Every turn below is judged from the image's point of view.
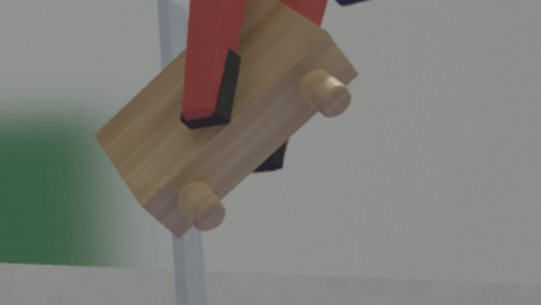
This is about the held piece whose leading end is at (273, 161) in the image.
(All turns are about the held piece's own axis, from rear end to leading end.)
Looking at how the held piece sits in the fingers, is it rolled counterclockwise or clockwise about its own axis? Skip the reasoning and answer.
Clockwise
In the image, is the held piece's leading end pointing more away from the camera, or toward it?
Toward
